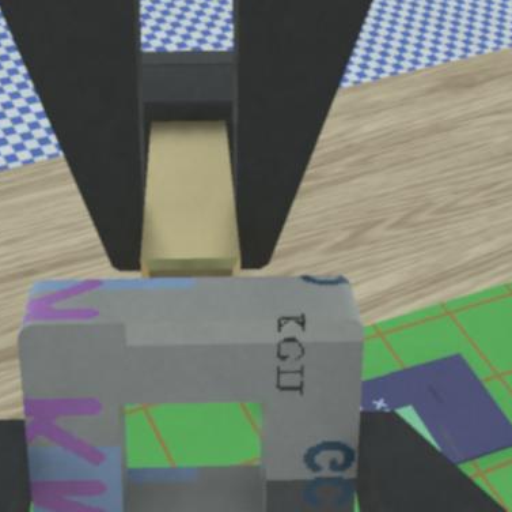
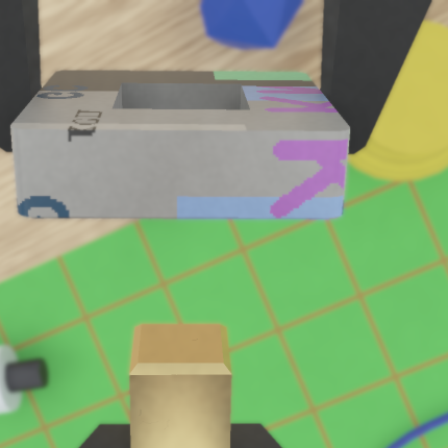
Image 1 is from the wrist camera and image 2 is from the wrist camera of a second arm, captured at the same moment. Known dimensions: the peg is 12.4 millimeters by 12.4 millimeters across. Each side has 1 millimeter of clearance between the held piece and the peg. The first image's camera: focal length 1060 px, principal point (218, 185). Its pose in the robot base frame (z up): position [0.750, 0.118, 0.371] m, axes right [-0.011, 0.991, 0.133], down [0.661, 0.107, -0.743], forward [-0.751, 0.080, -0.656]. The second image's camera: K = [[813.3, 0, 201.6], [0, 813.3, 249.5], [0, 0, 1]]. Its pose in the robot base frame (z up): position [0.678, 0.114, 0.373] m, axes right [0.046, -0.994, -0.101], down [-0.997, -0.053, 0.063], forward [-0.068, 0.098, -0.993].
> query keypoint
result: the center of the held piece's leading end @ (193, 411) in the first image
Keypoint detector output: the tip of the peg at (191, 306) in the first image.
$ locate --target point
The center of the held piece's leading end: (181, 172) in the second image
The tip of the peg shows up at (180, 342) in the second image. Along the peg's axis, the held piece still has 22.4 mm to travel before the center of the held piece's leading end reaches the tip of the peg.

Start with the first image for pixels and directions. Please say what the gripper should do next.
It's lined up and straight, so guide it straight on.
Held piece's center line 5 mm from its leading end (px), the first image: (193, 439)
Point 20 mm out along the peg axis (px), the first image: (192, 397)
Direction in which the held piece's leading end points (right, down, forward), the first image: [-0.03, -0.39, 0.92]
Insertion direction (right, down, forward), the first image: [-0.03, -0.39, 0.92]
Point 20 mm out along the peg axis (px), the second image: (181, 192)
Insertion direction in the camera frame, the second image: [-0.01, 0.93, 0.38]
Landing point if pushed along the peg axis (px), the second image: (180, 342)
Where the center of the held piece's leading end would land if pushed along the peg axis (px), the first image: (191, 306)
